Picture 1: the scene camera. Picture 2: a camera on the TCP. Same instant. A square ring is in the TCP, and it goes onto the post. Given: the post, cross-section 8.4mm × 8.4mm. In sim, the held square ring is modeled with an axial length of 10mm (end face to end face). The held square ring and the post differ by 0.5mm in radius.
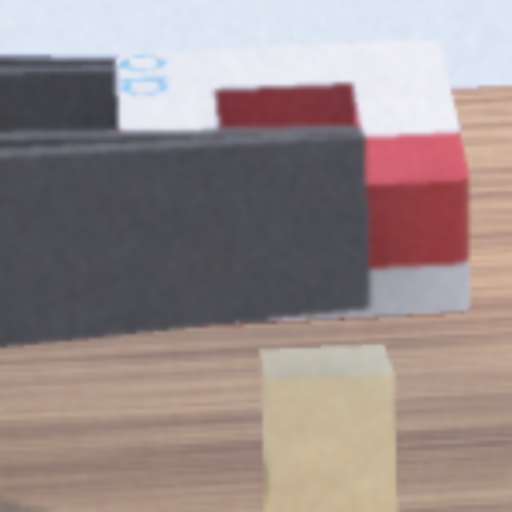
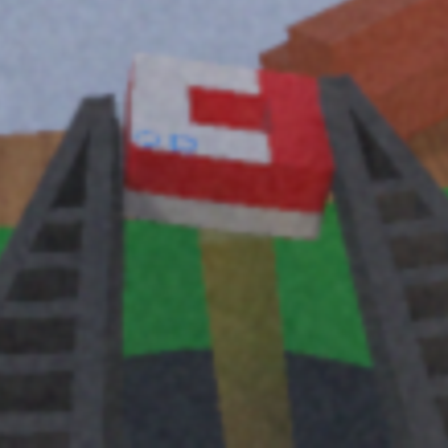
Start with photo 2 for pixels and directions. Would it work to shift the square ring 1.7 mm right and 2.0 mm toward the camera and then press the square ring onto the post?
Not yet. That move goes the wrong way. Tilt the square ring's tail end 15° left, pivoting on its lower end. Move the square ring 1.7 mm right and 2.0 mm away from the camera. Then guide it straight on.
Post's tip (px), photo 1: [325, 361]
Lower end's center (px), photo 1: [291, 247]
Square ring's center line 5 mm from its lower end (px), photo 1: [289, 179]
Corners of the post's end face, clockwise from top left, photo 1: [259, 349], [383, 344], [393, 373], [265, 379]
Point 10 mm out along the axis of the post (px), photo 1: [321, 213]
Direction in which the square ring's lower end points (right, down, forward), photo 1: [0.00, 0.88, 0.47]
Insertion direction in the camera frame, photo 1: [0.02, 0.97, 0.23]
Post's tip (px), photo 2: [234, 220]
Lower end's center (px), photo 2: [214, 179]
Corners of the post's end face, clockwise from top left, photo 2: [197, 205], [267, 199], [272, 236], [199, 243]
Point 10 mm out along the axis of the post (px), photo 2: [226, 151]
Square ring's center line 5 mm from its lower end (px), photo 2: [222, 143]
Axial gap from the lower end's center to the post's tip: 7.5 mm
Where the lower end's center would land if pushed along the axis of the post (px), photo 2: [220, 231]
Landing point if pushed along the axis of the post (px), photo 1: [294, 356]
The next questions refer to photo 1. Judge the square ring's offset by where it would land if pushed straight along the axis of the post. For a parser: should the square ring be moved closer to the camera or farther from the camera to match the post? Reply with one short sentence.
It should be moved closer to the camera.
